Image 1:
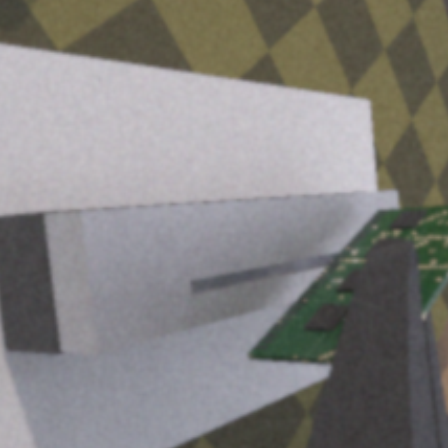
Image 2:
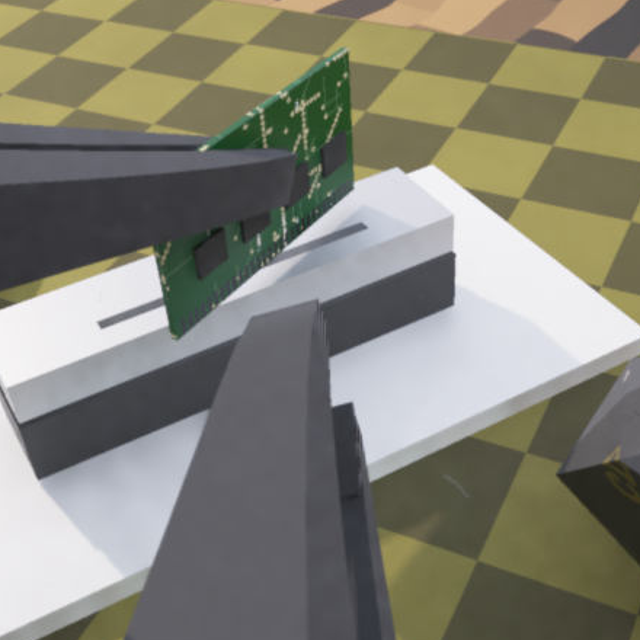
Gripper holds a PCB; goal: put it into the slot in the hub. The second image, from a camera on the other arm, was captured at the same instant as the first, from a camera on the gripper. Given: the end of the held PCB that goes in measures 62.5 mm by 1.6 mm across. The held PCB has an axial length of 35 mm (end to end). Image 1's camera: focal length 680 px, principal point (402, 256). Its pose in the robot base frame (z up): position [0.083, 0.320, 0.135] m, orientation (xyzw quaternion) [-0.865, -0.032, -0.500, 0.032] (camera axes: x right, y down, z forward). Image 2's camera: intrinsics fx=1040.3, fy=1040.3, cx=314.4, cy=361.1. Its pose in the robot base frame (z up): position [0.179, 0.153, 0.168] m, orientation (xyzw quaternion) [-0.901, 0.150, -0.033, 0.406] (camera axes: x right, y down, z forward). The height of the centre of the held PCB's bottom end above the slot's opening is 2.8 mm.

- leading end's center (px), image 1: (322, 274)
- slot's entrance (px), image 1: (294, 267)
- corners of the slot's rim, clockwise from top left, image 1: (190, 280), (367, 246), (368, 257), (192, 296)
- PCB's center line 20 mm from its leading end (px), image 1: (392, 273)
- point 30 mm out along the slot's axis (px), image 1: (405, 265)
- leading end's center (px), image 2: (270, 258)
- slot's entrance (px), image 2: (238, 273)
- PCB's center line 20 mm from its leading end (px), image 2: (261, 178)
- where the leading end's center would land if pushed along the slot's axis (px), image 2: (271, 268)
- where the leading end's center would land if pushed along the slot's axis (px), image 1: (312, 274)
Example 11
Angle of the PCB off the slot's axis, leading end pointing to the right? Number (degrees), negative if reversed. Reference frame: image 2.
0.0
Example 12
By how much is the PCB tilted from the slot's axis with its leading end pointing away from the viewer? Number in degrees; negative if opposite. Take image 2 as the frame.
0.0
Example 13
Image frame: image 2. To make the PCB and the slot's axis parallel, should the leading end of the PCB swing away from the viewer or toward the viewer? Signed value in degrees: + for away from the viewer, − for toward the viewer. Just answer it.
0.0
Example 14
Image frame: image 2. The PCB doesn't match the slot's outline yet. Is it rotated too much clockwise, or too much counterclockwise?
It's rotated too much counterclockwise.
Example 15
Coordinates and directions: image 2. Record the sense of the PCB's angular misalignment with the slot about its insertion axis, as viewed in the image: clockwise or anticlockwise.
anticlockwise
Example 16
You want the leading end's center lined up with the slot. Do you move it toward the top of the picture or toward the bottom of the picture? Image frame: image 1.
up
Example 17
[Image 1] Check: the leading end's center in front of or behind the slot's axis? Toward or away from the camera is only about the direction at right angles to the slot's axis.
behind
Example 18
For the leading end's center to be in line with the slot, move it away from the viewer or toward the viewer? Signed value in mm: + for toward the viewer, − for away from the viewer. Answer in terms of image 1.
7.0
